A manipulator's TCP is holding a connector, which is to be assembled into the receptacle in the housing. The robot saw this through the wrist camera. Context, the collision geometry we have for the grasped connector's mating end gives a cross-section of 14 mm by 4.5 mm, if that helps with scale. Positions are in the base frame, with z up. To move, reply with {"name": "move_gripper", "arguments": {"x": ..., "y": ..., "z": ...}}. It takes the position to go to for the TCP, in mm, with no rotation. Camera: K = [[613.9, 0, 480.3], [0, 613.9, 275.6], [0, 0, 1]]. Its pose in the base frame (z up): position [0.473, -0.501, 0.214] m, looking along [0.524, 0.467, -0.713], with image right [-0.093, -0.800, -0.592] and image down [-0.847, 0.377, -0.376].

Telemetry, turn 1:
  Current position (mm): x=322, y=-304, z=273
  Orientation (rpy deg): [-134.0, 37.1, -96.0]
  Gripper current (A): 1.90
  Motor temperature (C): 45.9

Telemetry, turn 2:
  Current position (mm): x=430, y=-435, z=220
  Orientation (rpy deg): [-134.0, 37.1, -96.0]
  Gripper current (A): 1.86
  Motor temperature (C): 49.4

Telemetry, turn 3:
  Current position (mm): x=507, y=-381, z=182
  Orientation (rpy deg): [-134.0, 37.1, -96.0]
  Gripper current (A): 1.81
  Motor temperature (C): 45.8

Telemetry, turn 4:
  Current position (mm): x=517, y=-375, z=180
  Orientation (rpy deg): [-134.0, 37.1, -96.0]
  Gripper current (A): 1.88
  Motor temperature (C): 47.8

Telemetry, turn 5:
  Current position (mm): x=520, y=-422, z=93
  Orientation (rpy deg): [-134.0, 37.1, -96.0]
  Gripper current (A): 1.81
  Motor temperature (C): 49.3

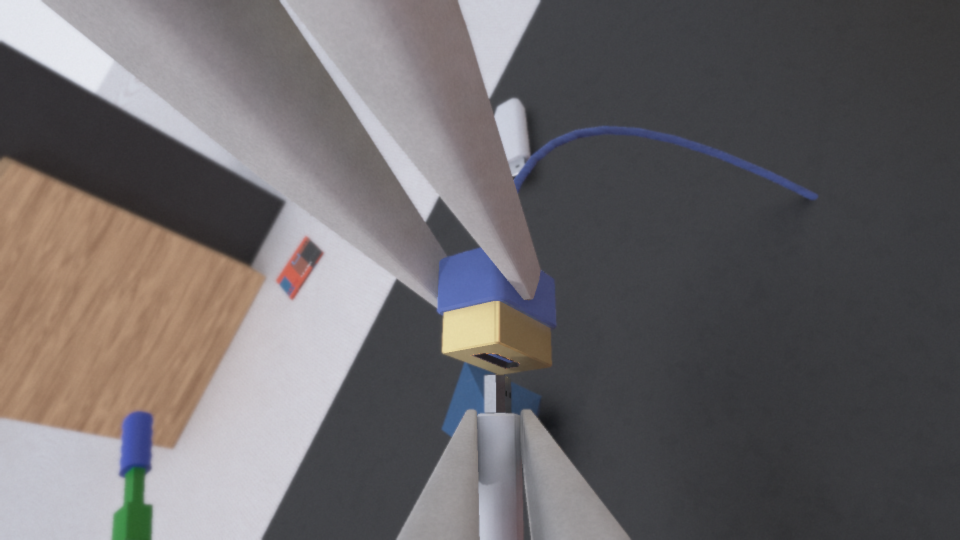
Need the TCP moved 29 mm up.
{"name": "move_gripper", "arguments": {"x": 520, "y": -422, "z": 122}}
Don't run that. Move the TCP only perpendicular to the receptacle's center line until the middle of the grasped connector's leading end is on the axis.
{"name": "move_gripper", "arguments": {"x": 520, "y": -423, "z": 95}}
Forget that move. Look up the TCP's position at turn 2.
x=430, y=-435, z=220
